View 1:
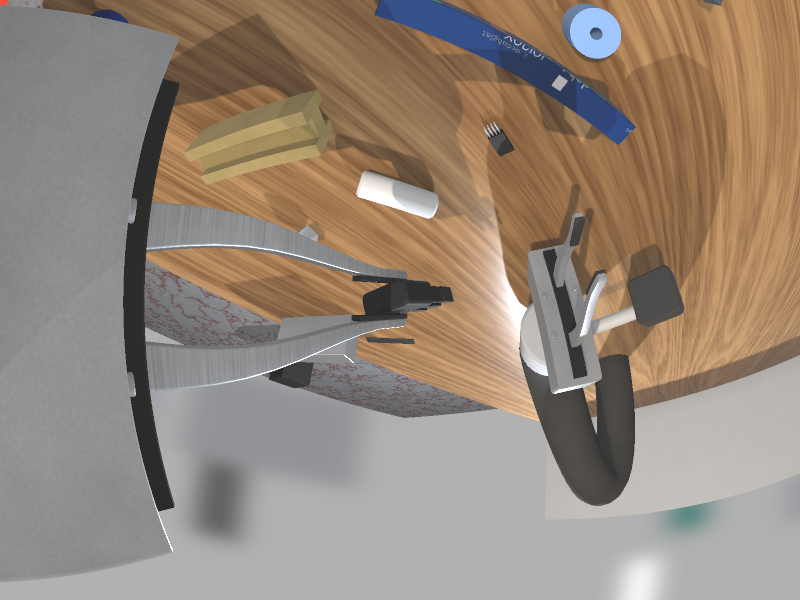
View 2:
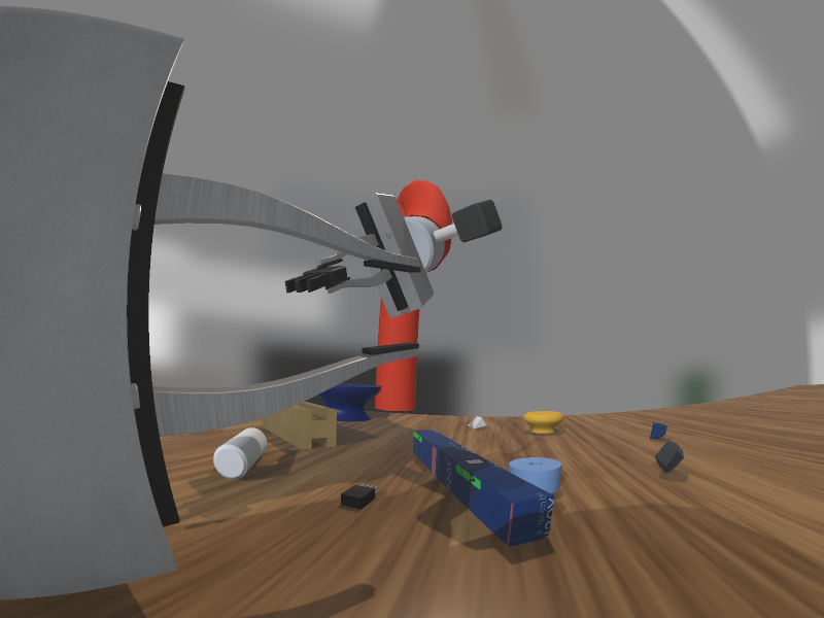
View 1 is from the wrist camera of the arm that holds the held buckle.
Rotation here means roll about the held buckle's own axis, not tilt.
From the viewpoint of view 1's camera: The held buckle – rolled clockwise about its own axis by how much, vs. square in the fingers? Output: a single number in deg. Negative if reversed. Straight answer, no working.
-18

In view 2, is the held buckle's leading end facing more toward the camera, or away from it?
Toward
